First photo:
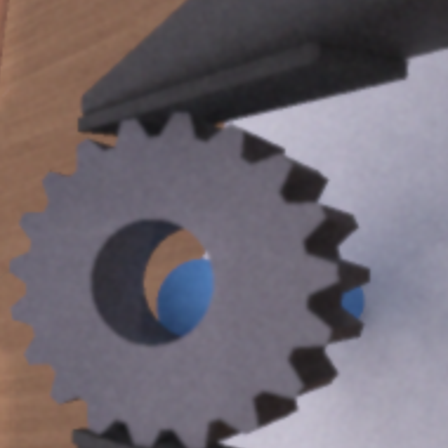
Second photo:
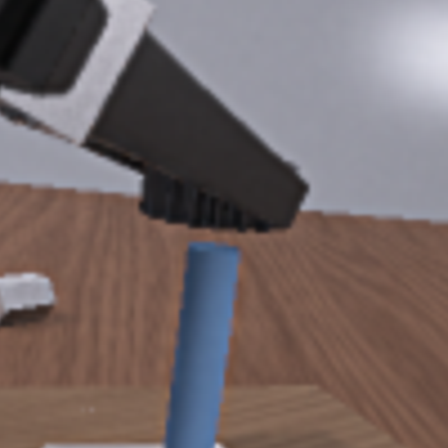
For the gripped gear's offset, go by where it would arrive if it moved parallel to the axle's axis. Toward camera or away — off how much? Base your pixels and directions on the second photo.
3.4 mm toward the camera.

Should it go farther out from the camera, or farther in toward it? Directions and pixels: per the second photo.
Farther out from the camera, 3.4 mm.
